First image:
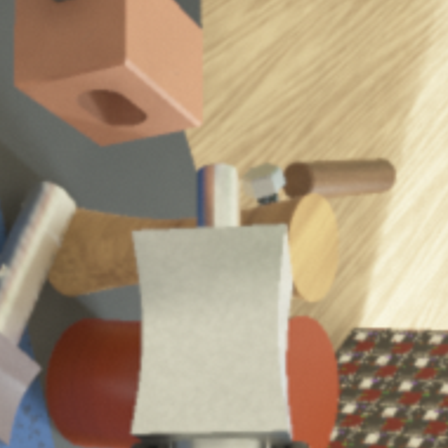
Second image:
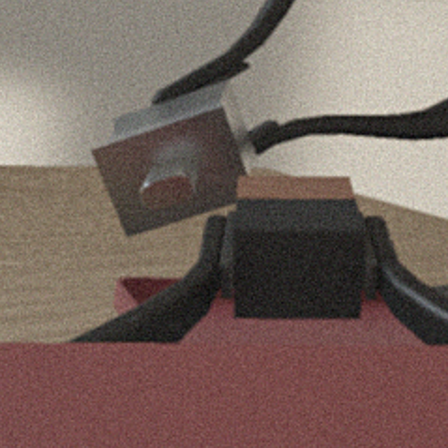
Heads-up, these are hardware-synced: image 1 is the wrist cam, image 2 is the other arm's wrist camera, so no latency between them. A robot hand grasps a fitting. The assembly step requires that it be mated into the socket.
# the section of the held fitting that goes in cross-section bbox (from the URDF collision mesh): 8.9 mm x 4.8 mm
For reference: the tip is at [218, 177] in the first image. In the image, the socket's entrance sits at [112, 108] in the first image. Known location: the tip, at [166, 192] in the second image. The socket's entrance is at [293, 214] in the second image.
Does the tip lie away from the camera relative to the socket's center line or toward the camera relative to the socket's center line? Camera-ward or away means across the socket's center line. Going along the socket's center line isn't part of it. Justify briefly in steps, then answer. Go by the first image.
The first image: tip at [218, 177], socket at [112, 108]
The second image: tip at [166, 192], socket at [293, 214]
Let g be the gap along the axis, d the offset away from the first image's camera, and s the offset to the right in the first image
s ≈ 11.9 mm
In the first image it looks 7.5 mm out along the axis: 0.91 g + 0.41 d - 0.02 s = 7.5
In the second image it looks -19.8 mm across the axis (right is positive): -0.92 d - 0.38 s = -19.8
Solving: g = 1.0 mm, d = 16.6 mm
Answer: Away
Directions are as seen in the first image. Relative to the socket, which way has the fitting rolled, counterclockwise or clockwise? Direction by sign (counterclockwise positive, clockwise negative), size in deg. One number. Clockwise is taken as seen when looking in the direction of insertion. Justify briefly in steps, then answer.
Across its tip, its midline runs from [199, 177] to [237, 176]
Matched to the socket, that would run from [201, 180] to [235, 173]
So it's rolled about 19° clockwise
Answer: -19
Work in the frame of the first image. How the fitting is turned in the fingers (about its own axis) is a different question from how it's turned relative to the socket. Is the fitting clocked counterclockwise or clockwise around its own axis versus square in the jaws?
Counterclockwise
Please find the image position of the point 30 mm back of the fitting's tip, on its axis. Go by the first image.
[219, 423]
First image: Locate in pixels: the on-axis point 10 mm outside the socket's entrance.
[111, 200]
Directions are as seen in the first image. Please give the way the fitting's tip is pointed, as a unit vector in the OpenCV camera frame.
[0.00, -0.99, 0.12]
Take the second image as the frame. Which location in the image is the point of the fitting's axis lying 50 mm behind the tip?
[193, 118]
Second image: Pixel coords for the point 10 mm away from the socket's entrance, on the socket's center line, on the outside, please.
[292, 194]
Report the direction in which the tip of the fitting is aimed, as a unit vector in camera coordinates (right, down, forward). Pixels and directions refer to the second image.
[-0.02, 0.33, -0.94]
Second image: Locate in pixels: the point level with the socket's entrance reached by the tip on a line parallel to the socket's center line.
[166, 194]
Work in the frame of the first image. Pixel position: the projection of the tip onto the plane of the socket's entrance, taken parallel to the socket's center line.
[218, 167]
